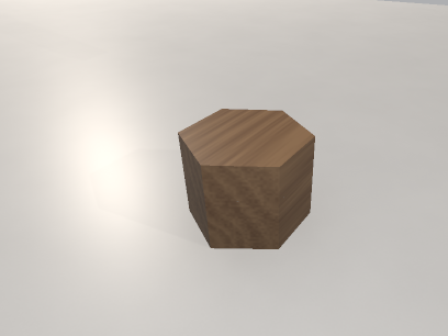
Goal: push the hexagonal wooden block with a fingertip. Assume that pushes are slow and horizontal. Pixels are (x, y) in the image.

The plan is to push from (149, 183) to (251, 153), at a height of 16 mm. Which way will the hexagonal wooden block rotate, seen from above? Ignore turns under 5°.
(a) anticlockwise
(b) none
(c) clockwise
c
